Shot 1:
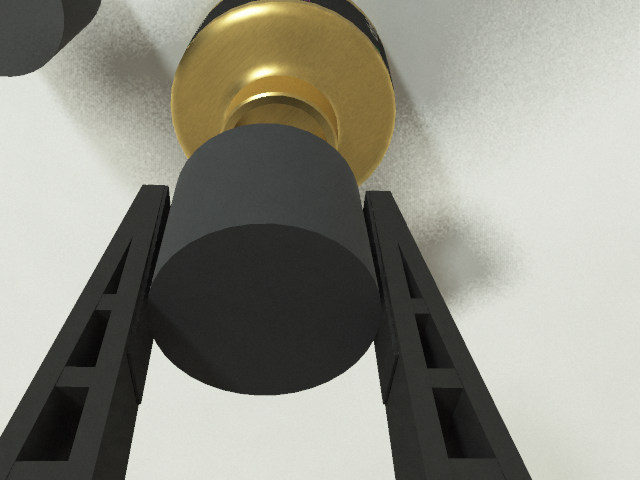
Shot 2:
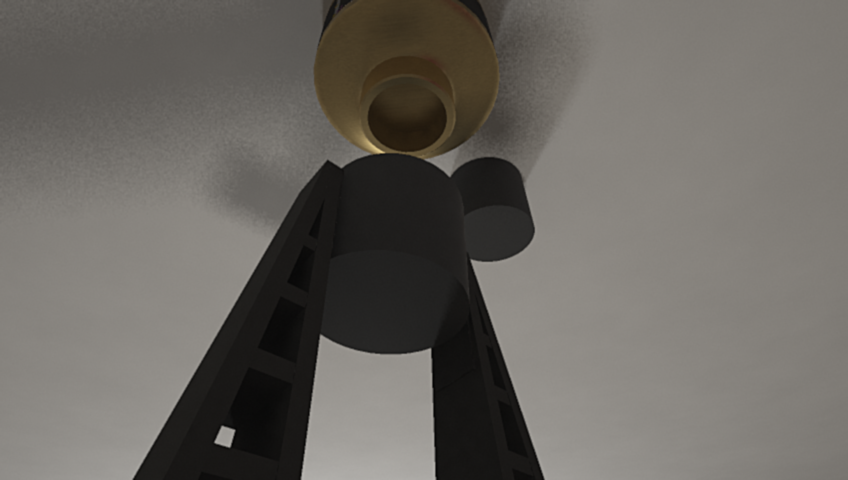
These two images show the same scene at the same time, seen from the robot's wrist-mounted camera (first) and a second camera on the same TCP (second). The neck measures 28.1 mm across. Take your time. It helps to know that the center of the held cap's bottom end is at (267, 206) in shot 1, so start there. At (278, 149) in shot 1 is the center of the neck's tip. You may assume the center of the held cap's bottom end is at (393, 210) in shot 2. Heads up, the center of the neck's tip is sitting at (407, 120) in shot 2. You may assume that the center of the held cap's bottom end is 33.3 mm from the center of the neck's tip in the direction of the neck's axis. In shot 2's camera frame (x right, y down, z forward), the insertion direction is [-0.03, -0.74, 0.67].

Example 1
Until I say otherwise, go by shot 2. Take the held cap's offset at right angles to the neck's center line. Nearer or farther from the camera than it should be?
farther
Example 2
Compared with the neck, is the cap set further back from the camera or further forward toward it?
Further back
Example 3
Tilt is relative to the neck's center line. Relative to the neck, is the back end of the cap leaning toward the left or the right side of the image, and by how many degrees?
Toward the left side, 3 degrees
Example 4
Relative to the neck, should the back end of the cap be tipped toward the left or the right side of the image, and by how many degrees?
Toward the right side, 3 degrees
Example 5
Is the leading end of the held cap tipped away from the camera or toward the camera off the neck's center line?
away
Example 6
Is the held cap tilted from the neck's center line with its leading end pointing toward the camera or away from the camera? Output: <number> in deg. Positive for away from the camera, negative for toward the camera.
+3
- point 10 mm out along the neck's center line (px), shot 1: (275, 170)
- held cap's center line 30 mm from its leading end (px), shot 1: (265, 317)
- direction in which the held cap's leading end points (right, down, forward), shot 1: [-0.05, -0.59, 0.81]
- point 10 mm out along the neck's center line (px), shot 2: (407, 140)
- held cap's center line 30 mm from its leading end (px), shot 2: (384, 308)
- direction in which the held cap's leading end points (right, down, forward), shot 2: [0.02, -0.70, 0.71]
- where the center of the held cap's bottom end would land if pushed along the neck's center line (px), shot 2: (395, 131)
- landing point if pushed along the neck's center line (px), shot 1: (279, 129)
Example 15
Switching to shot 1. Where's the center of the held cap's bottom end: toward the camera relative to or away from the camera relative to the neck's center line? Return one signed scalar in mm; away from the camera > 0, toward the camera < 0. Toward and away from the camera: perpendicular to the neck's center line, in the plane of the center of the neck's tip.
-5.2
